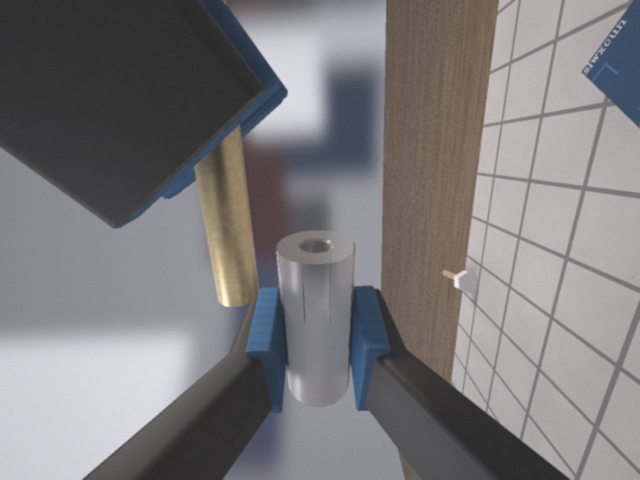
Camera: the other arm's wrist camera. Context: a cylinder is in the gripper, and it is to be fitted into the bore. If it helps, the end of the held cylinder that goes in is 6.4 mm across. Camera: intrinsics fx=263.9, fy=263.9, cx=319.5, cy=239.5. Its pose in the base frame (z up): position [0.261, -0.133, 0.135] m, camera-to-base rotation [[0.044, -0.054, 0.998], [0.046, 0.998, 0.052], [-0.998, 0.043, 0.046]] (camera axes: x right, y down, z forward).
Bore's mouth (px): (316, 245)
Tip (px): (239, 294)
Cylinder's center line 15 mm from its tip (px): (225, 204)
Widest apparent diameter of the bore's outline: 30 px
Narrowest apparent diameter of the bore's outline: 13 px
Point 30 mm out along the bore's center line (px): (312, 96)
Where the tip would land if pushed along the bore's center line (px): (239, 296)
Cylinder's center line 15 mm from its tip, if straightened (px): (224, 205)

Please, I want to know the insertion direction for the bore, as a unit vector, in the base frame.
[0.36, 0.93, 0.04]

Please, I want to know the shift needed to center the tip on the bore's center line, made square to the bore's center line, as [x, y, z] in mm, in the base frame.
[18.6, -6.5, -11.7]

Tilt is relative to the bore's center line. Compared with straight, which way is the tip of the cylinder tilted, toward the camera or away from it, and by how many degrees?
Toward the camera, 2°

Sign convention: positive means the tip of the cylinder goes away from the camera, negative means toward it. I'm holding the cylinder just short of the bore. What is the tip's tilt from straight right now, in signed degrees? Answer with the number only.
-2

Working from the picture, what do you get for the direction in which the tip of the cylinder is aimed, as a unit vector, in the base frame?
[0.32, 0.95, 0.04]

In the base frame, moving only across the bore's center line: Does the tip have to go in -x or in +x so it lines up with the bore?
+x

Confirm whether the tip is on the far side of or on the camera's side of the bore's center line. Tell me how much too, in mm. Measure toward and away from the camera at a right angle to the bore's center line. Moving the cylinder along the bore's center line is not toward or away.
17.2 mm to the camera's side

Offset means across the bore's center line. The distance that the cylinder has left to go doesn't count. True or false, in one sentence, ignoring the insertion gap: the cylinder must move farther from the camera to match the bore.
True, it must move farther from the camera.
